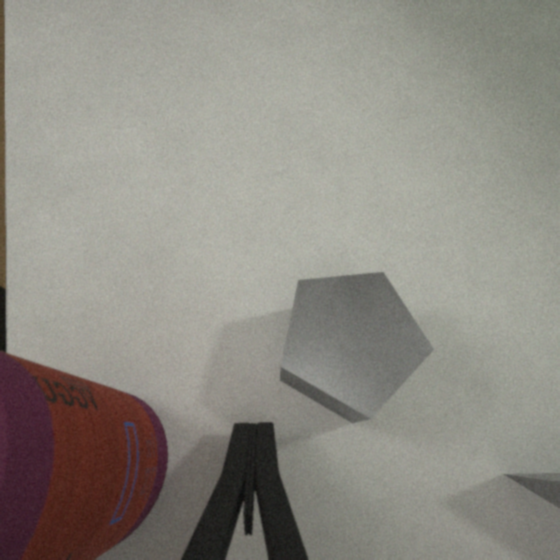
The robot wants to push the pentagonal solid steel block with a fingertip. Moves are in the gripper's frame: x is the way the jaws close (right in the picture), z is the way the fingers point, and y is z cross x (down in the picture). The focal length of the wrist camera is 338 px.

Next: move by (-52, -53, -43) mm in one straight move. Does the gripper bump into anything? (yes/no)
yes
